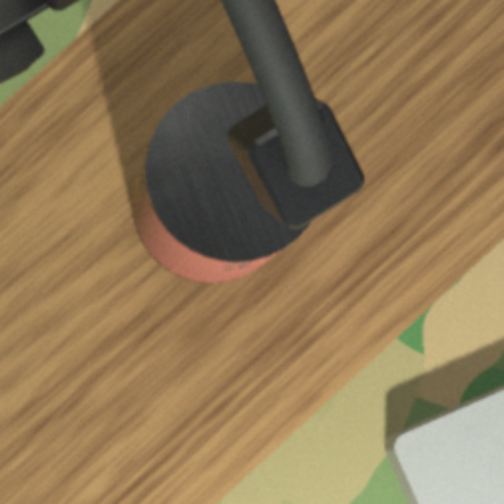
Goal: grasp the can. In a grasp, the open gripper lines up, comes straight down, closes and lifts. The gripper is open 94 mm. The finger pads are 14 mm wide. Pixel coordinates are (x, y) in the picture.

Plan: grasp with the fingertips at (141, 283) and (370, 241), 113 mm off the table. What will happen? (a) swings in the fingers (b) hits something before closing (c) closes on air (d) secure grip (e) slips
c
